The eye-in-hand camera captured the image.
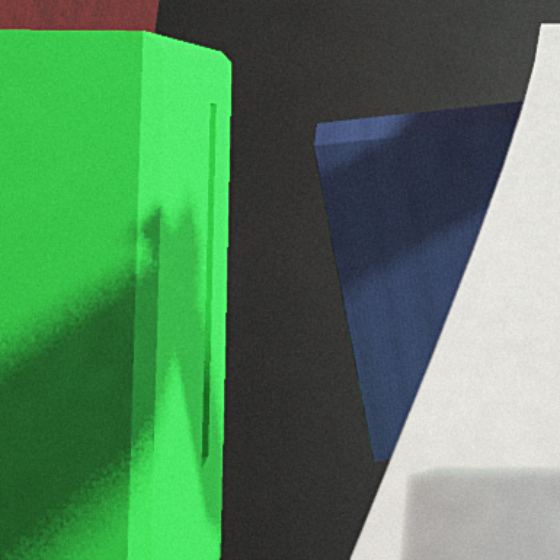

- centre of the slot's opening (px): [209, 280]
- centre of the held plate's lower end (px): [347, 310]
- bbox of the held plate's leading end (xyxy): [312, 123, 373, 461]
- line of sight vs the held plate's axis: 83°
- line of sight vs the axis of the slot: 78°
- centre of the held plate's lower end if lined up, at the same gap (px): [357, 276]
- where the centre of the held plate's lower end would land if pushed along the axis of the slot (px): [160, 315]

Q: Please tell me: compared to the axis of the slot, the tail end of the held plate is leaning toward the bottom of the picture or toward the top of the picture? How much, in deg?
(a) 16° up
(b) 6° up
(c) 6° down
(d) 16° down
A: b

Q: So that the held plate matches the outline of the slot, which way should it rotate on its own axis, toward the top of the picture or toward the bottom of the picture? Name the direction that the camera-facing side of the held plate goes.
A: up

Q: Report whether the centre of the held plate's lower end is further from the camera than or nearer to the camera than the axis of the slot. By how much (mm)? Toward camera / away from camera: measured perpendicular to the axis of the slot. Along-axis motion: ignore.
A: nearer, 23 mm

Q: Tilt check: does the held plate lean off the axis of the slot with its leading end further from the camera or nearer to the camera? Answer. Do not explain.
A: further
